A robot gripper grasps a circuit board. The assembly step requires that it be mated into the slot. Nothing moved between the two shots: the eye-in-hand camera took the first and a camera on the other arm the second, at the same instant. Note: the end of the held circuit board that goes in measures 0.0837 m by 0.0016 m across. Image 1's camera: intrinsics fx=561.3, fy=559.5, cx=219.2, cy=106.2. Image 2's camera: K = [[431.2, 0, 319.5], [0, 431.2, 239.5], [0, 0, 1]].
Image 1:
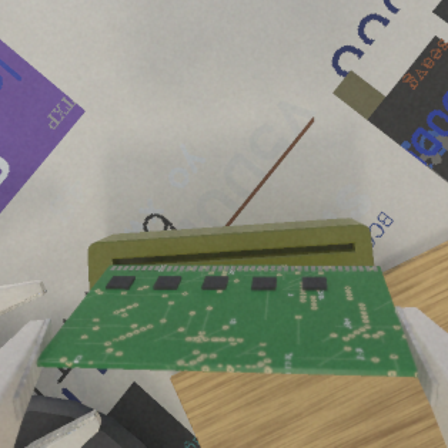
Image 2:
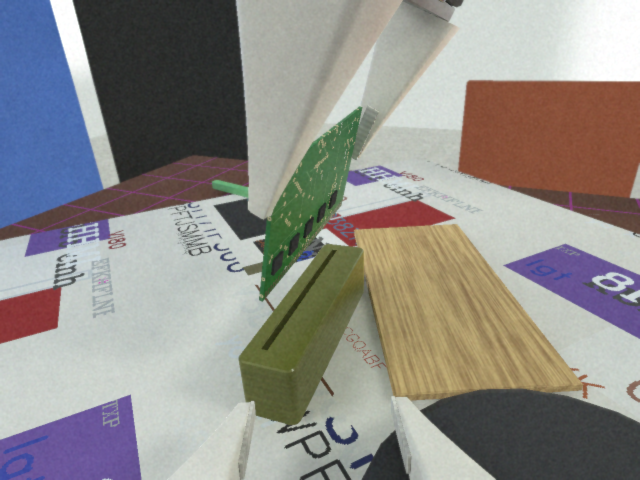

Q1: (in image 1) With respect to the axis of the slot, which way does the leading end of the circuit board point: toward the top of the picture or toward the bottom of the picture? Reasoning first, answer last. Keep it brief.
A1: Leading end at (240,267)
50 mm back along its center line: (219,362)
If it were straight, that would be at (233,306)
The difference has a component of 58.1 px toward the bottom of the picture
At about 4.69 px/mm, that's 58.1 / 4.69 = 12.4 mm
Its back end leans asin(12.4 / 50) = 14° that way, so its leading end points toward the top of the picture
Answer: up

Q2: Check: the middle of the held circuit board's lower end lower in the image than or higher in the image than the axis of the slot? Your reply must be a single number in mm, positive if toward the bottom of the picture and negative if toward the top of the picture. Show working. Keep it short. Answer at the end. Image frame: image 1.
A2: Leading end at (240,267), slot at (232,255)
Gap along the axis ≈ 21.6 mm
Pushed straight in, it lands at (242,257)
Its miss has a component of 1.6 px toward the bottom of the picture
Scale that way ≈ 2.94 px/mm
Offset = 1.6 / 2.94 = 0.5 mm
Answer: 0.5

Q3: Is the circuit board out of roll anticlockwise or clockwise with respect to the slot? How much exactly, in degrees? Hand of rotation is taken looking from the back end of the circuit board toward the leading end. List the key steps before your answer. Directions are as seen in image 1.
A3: Across its leading end, its midline runs from (115,267) to (373,267)
Matched to the slot, that would run from (116,272) to (372,262)
So it's rolled about 2° clockwise
Answer: 2° clockwise

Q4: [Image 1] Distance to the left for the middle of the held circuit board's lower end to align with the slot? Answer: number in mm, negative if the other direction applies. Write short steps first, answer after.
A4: Leading end at (240,267), slot at (232,255)
Gap along the axis ≈ 21.6 mm
Pushed straight in, it lands at (242,257)
Its miss has a component of 10.1 px to the right
Scale that way ≈ 2.88 px/mm
Offset = 10.1 / 2.88 = 3.5 mm
Answer: 3.5

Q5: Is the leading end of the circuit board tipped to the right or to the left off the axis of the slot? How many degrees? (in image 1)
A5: 4° right

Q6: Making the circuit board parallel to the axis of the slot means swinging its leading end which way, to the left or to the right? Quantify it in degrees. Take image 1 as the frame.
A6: 4° left
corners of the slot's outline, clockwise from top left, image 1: (114,259), (351,243), (352,251), (114,267)
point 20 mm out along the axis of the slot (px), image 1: (229,265)
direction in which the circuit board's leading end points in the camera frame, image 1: [0.13, -0.14, 0.98]
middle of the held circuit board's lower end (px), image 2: (307,245)
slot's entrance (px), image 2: (305,290)
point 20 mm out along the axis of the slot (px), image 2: (302,251)
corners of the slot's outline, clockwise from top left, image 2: (331,249), (336,250), (268,347), (262,346)
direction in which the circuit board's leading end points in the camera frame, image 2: [-0.15, 0.80, 0.57]
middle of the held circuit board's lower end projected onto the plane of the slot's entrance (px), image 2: (309,286)

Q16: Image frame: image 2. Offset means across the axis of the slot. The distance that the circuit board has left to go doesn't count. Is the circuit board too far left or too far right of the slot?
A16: right

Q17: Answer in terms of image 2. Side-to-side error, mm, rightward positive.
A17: 2.1 mm
